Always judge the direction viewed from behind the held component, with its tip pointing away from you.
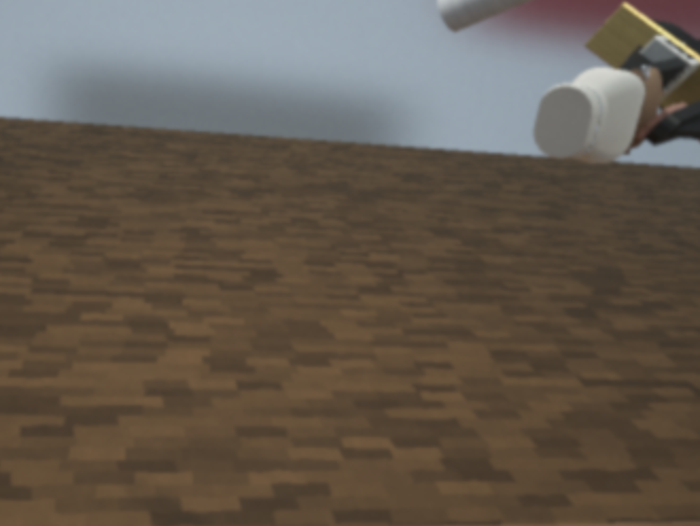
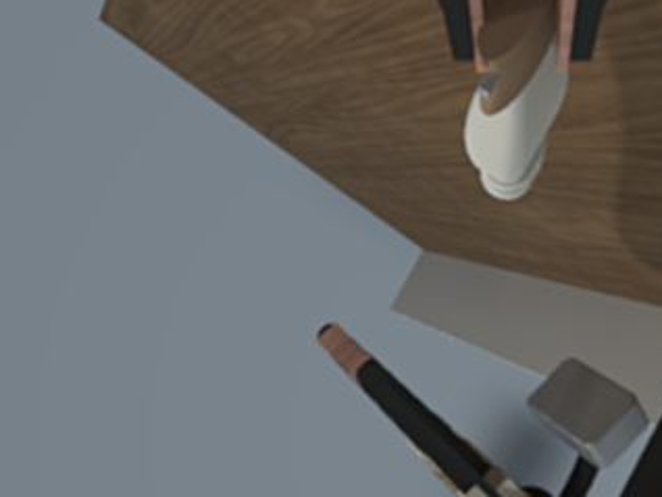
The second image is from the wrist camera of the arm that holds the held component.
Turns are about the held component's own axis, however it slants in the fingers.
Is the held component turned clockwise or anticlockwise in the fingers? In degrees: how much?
clockwise, 29°
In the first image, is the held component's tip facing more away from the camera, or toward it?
toward
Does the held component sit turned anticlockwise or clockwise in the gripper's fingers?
clockwise
